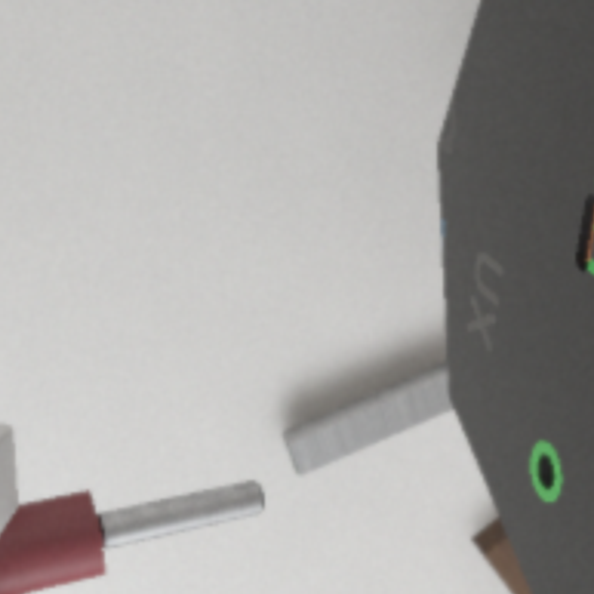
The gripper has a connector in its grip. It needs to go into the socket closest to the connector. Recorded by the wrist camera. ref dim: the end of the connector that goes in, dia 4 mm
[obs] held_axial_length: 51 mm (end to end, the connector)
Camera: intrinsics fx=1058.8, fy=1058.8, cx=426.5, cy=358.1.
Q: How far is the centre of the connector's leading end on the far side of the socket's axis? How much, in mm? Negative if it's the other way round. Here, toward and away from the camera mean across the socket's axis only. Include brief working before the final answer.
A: Tip at (261, 495), socket at (546, 471)
Gap along the axis ≈ 35.1 mm
Pushed straight in, it lands at (537, 462)
Its miss has a component of 7.3 px further from the camera
Scale that way ≈ 3.82 px/mm
Offset = 7.3 / 3.82 = 1.9 mm
Final answer: +1.9
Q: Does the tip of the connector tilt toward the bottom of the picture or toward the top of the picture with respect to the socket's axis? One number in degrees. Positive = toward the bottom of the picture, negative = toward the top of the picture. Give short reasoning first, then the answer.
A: Tip at (261, 495)
20 mm back along its center line: (77, 536)
If it were straight, that would be at (74, 518)
The difference has a component of 18.4 px toward the bottom of the picture
At about 9.62 px/mm, that's 18.4 / 9.62 = 1.9 mm
Its back end leans asin(1.9 / 20) = 5° that way, so its tip points toward the top of the picture
Final answer: -5
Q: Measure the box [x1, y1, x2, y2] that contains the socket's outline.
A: [537, 453, 555, 490]
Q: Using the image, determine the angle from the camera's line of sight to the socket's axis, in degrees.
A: 62°
